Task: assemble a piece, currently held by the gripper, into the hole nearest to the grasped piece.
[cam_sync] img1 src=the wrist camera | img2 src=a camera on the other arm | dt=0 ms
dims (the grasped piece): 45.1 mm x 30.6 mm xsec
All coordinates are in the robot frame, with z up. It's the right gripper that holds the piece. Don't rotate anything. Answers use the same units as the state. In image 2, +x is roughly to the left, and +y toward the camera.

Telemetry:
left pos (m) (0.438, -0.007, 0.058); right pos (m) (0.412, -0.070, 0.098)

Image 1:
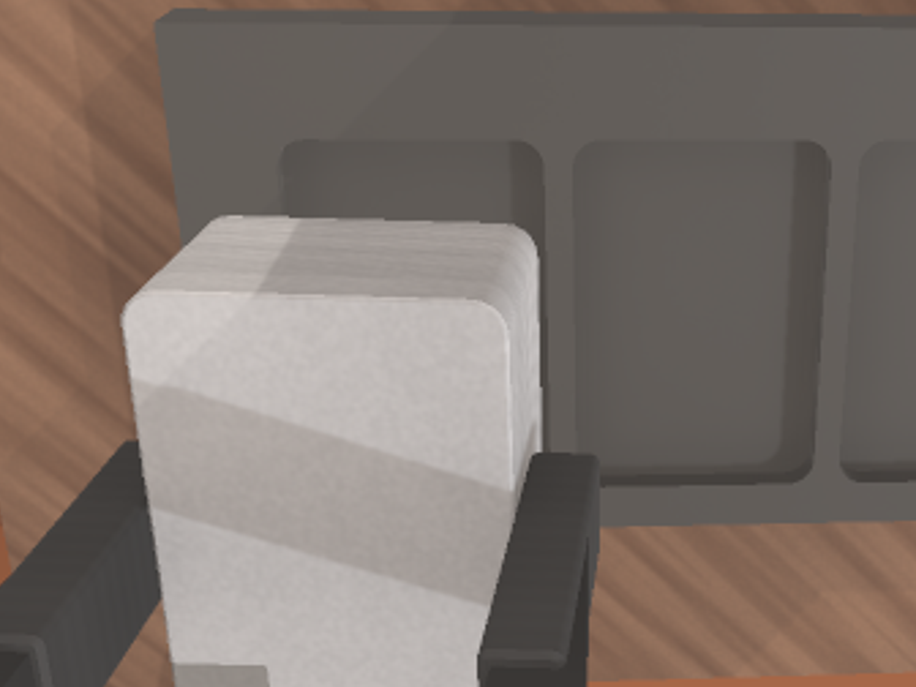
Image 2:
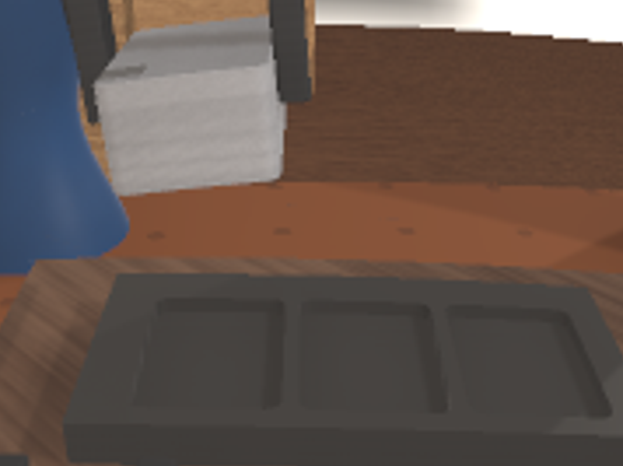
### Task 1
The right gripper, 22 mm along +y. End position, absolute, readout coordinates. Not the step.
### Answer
(0.412, -0.048, 0.098)
